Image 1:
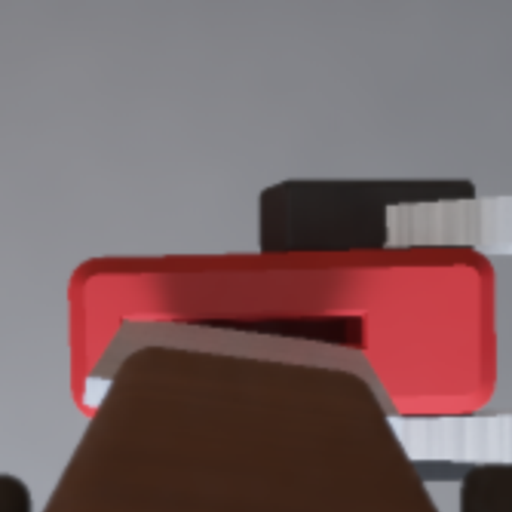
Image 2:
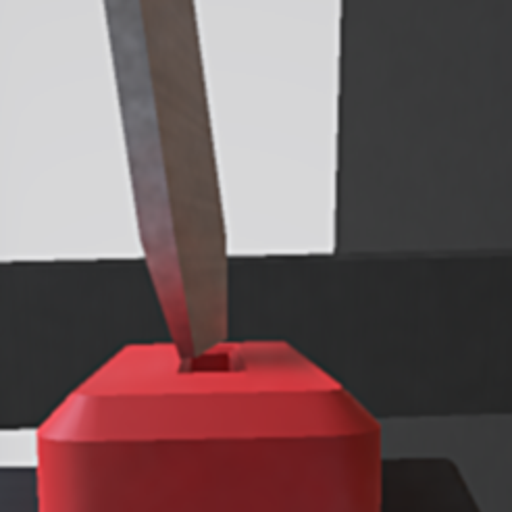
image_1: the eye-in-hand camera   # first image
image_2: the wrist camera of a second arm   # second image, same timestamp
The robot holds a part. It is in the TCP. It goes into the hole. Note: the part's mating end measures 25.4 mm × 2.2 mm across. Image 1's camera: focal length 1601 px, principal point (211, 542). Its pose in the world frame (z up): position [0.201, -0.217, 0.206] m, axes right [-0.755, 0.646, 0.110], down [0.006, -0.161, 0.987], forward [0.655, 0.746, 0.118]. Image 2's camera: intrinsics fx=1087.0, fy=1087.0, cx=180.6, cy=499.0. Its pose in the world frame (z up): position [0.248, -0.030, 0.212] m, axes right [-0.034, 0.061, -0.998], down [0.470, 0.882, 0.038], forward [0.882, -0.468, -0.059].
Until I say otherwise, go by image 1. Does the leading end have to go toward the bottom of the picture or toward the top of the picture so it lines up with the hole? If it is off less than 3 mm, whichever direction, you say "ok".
ok
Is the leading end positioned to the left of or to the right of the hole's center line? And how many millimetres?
Left, 0.2 mm
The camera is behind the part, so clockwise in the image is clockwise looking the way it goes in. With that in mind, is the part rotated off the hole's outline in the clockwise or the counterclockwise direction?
It's rotated off in the clockwise direction.
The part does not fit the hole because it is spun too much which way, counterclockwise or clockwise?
clockwise
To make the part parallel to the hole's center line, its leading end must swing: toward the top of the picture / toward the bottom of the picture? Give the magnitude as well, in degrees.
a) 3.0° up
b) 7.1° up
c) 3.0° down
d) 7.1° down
d
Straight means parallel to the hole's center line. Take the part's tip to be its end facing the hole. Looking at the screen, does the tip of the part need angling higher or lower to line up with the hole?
Lower
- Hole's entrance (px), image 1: (243, 332)
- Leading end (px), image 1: (241, 336)
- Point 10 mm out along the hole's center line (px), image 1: (243, 331)
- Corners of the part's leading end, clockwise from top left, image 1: (170, 322), (315, 340), (313, 350), (168, 331)
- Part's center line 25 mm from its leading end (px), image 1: (242, 366)
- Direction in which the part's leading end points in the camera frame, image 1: [0.02, -0.24, 0.97]
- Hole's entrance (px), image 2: (211, 357)
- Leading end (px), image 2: (205, 348)
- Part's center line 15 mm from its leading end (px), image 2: (175, 142)
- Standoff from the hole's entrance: 0.6 mm
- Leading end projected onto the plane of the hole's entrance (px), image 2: (205, 357)
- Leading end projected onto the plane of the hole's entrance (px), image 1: (241, 336)
